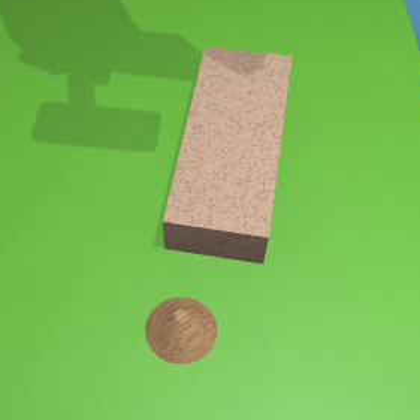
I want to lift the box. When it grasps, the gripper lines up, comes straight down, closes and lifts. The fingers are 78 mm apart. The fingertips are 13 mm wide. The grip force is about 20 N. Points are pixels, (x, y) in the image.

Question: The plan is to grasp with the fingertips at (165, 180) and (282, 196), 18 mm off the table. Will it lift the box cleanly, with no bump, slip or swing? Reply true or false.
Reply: true
